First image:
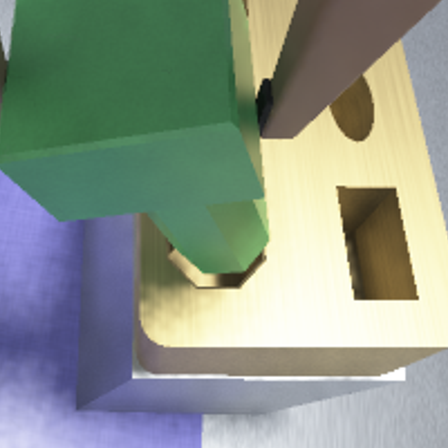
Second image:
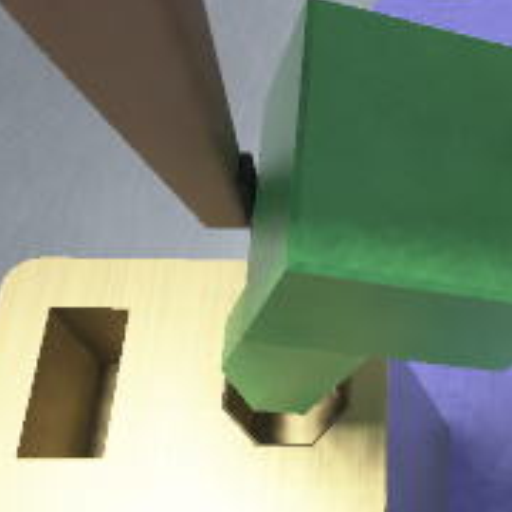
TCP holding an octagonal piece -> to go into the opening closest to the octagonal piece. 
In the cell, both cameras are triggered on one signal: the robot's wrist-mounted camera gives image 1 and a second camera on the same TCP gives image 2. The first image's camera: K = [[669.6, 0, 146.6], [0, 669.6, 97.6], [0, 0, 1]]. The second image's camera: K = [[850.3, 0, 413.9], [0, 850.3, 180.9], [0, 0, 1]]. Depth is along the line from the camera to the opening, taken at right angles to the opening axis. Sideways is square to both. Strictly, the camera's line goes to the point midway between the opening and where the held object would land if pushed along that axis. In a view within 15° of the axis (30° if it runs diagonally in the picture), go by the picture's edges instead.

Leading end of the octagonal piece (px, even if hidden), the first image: (222, 228)
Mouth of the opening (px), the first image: (215, 239)
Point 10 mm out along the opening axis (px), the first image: (219, 229)
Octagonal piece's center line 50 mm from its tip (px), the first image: (180, 156)
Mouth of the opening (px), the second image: (288, 381)
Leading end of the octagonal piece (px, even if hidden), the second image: (282, 353)
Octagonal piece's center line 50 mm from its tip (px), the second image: (346, 274)
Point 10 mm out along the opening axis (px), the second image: (284, 368)
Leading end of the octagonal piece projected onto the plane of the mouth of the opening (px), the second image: (289, 374)
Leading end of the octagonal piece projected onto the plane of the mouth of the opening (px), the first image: (215, 244)

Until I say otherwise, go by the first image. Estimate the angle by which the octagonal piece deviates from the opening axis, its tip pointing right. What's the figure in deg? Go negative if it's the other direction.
18

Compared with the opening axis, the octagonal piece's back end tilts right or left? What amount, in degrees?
Left, 18 deg

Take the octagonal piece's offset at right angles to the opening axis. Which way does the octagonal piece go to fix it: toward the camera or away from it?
Away from the camera, 1.6 mm.

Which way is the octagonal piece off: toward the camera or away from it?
Toward the camera, 1.6 mm.
